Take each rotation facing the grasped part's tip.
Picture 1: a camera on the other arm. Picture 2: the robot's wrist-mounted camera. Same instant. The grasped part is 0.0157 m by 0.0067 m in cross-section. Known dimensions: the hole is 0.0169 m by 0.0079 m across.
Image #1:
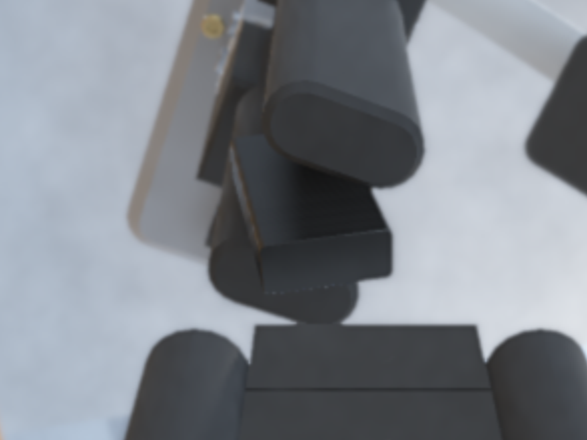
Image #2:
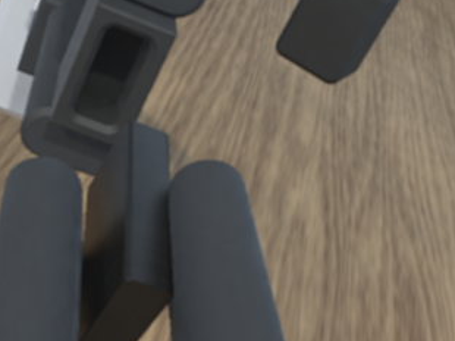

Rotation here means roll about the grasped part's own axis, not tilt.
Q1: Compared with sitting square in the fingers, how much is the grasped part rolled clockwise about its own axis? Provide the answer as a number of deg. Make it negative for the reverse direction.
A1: -23
